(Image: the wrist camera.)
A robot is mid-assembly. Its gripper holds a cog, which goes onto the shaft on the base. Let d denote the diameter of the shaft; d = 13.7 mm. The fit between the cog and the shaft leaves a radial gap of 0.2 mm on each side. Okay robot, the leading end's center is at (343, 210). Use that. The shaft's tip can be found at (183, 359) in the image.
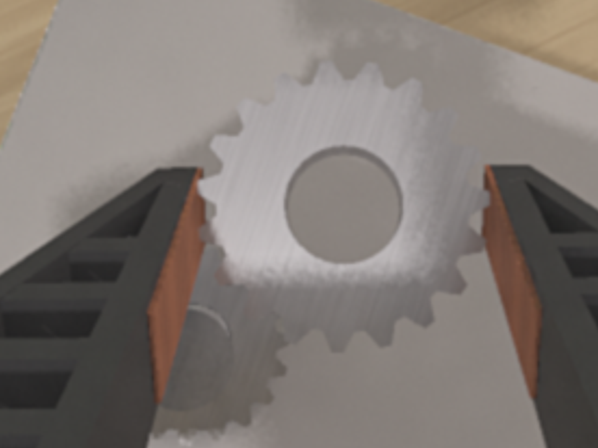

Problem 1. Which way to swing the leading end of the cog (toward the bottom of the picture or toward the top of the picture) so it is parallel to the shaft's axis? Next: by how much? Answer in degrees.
Down, 1°
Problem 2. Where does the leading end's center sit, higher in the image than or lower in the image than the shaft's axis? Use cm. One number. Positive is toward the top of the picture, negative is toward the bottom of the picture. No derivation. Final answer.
+1.9
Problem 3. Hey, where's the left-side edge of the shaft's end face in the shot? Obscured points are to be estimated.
(131, 359)
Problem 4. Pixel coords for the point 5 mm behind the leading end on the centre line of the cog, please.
(343, 207)
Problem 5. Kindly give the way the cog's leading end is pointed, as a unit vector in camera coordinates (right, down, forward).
[-0.01, 0.10, 0.99]
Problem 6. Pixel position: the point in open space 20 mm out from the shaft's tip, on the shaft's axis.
(177, 369)
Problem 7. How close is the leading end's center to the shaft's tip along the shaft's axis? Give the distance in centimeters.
Hard to tell from nearly end-on: roughly 0 to 1.6 cm. A look from the side would help.
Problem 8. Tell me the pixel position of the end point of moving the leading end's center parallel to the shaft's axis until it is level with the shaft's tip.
(333, 217)
